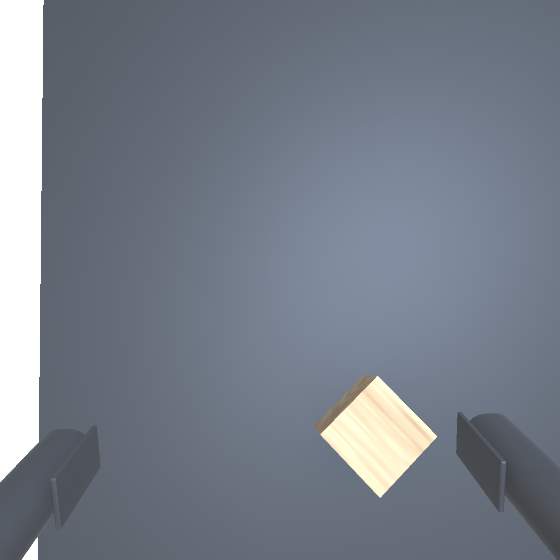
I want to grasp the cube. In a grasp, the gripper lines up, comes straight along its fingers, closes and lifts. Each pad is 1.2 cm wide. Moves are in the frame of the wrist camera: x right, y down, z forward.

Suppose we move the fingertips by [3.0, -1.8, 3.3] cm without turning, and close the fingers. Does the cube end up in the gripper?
No

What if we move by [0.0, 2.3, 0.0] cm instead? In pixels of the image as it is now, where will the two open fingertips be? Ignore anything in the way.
[99, 533] and [456, 519]

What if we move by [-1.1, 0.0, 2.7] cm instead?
[94, 418] and [391, 407]

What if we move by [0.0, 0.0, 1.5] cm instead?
[118, 428] and [438, 416]

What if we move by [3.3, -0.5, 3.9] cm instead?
[238, 392] and [512, 382]
